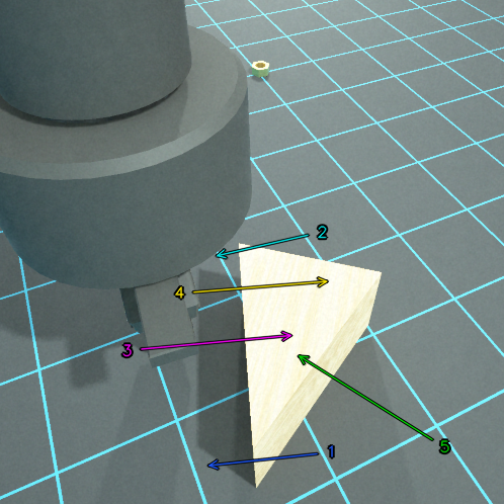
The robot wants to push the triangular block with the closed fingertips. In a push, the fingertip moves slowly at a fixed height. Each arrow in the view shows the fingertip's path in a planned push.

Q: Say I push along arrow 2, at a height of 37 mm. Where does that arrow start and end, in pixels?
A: From (308, 235) to (217, 255)

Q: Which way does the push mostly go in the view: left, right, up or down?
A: left

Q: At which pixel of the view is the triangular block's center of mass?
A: (291, 336)

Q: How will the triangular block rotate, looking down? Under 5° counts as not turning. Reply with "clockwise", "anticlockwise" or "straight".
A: anticlockwise
